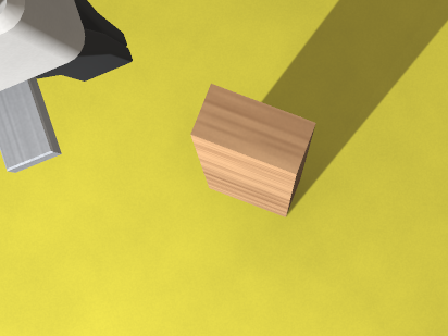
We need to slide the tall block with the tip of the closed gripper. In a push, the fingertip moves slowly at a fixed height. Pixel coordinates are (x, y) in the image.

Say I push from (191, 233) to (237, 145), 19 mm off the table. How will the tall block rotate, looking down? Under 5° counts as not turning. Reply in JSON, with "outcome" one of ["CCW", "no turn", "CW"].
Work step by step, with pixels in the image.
In the image, it goes mostly up.
The center of mass is at (254, 160). Projected to the push's height, it's at (254, 177).
The push's line passes left of the center of mass.
Pushing up, left of the center of mass, turns it clockwise.
Answer: {"outcome": "CW"}
